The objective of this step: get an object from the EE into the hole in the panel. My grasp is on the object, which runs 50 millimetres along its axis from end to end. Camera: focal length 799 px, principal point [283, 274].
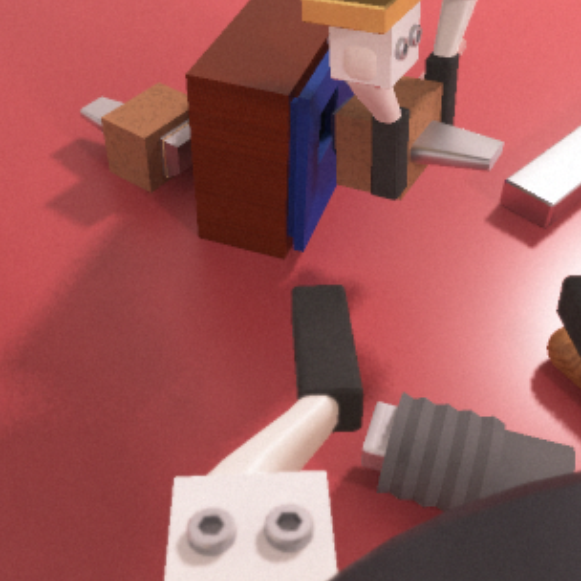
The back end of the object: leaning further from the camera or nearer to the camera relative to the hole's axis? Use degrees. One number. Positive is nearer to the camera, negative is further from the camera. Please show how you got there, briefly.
If it were straight, the object would be seen about 78° from end-on
It's seen about 67° from end-on
Its back end leans 78 - 67 = 11° nearer to the camera, so its tip points further from the camera
So: 11
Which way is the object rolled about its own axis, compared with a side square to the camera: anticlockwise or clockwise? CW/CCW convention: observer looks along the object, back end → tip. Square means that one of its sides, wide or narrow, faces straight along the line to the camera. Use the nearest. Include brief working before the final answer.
Across its tip, its midline runs from [339, 106] to [339, 139]
Square to the camera, that would run from [343, 105] to [335, 141]
So it's rolled about 31° anticlockwise
So: Anticlockwise
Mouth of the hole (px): [328, 124]
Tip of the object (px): [339, 123]
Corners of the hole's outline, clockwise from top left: [338, 85], [334, 133], [318, 164], [320, 115]
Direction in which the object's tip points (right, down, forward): [-0.87, -0.27, 0.41]
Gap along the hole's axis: 3.7 mm
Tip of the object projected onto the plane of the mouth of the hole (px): [328, 121]
